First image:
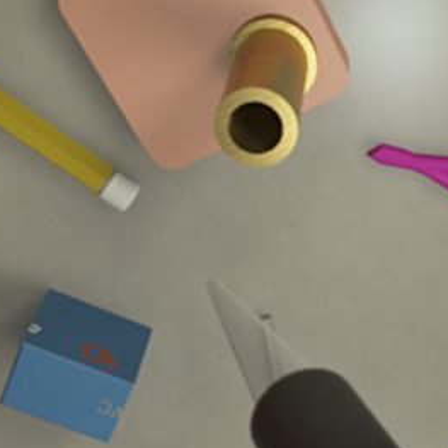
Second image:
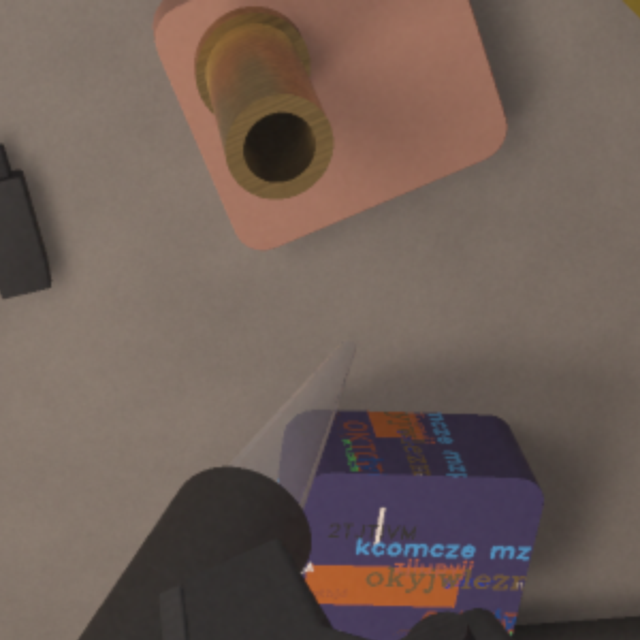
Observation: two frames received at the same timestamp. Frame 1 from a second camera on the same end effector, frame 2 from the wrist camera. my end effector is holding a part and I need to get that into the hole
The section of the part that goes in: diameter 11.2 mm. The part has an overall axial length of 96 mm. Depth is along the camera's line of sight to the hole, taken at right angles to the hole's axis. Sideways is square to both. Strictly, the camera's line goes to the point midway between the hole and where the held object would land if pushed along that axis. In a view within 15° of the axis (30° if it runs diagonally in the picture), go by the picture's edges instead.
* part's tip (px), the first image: (212, 284)
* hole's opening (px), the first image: (255, 128)
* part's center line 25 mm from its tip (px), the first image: (259, 352)
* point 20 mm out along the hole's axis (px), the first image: (246, 163)
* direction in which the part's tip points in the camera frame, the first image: [-0.40, -0.48, 0.78]
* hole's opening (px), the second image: (279, 147)
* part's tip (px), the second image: (348, 347)
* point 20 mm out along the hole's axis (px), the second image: (293, 189)
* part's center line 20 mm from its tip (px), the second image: (305, 420)
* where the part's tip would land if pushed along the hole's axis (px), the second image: (281, 153)
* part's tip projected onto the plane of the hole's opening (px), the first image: (253, 124)
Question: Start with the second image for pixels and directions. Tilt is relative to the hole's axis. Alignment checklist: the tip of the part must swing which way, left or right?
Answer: left
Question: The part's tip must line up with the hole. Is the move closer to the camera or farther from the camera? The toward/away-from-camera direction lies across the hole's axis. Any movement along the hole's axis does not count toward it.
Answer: closer
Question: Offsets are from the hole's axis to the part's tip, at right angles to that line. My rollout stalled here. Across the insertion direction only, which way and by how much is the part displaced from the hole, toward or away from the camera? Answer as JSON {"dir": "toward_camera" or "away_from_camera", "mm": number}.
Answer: {"dir": "away_from_camera", "mm": 1}
